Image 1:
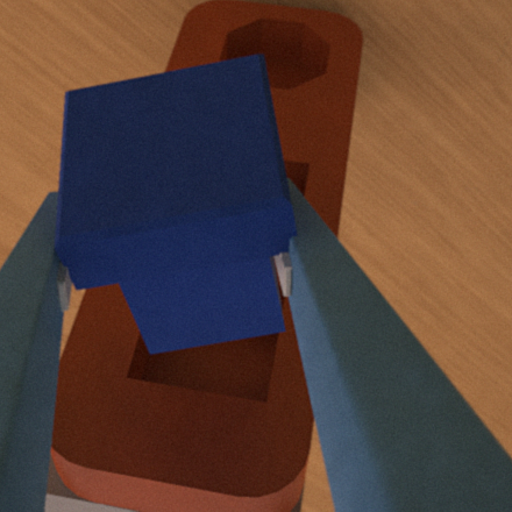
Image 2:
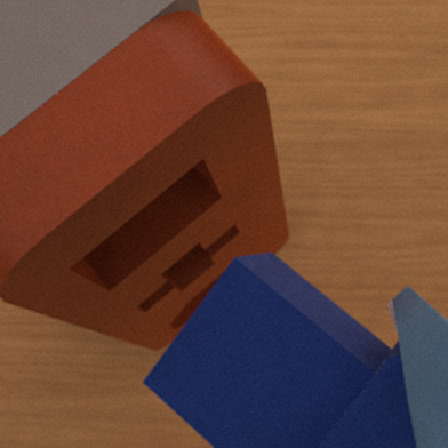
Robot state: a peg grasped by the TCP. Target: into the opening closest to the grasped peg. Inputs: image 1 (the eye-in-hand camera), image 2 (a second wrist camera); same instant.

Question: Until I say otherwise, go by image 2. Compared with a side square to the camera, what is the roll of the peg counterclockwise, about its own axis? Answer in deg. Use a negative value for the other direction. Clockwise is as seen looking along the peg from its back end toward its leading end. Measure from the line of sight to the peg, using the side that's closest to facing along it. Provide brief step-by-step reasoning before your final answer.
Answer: Across its leading end, its midline runs from x=169, y=369 to x=254, y=254
Square to the camera, that would run from x=164, y=370 to x=258, y=256
So it's rolled about 16° counterclockwise
Answer: 16
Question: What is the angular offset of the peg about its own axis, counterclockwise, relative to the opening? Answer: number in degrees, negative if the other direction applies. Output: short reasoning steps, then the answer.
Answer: Across its leading end, its midline runs from x=169, y=369 to x=254, y=254
Matched to the opening, that would run from x=164, y=370 to x=258, y=256
So it's rolled about 16° counterclockwise
Answer: 16
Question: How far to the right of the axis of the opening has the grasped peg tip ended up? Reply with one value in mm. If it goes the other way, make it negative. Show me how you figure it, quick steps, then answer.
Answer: Leading end at x=212, y=312, opening at x=153, y=229
Gap along the axis ≈ 18.5 mm
Pushed straight in, it lands at x=146, y=231
Its miss has a component of 6.0 px left
Scale that way ≈ 5.7 px/mm
Offset = 6.0 / 5.7 = 1.1 mm
Answer: -1.1
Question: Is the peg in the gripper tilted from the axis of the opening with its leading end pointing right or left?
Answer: left
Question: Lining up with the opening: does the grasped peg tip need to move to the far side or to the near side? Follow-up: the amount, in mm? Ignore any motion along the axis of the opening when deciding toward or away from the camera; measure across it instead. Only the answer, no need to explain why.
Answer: 2.2 mm to the far side
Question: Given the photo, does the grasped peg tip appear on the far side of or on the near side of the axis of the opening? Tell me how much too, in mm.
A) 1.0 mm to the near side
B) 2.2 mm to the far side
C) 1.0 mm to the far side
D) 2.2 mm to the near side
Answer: D
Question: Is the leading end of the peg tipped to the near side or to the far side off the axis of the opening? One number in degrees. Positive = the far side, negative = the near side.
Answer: 1
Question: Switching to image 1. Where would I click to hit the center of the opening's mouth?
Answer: x=210, y=329
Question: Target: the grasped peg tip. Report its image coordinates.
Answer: x=212, y=287
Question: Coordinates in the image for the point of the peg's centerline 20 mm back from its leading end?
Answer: x=191, y=219
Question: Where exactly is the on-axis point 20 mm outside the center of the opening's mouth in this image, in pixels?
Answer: x=209, y=272
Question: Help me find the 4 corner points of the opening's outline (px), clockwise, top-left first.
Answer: x=159, y=265, x=286, y=285, x=266, y=402, x=126, y=377
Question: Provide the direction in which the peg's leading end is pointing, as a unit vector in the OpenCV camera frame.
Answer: [0.17, 0.67, 0.73]
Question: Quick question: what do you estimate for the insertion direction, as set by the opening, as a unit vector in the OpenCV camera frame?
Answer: [-0.01, 0.67, 0.74]
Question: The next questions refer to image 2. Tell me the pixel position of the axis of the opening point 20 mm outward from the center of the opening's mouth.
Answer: x=223, y=316
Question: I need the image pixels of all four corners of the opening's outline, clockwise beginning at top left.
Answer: x=68, y=269, x=203, y=158, x=221, y=197, x=109, y=291
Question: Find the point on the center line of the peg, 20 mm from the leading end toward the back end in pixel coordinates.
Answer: x=304, y=391
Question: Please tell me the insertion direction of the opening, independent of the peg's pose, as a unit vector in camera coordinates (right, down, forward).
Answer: [-0.64, -0.71, 0.29]
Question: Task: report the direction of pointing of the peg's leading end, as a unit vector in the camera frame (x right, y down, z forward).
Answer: [-0.76, -0.58, 0.28]
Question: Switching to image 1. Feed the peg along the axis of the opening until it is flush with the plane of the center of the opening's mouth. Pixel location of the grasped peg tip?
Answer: x=212, y=340
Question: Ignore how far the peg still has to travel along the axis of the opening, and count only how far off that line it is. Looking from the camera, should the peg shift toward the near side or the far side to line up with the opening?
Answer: Far side
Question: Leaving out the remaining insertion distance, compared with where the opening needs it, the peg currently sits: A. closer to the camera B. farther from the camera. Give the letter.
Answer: A
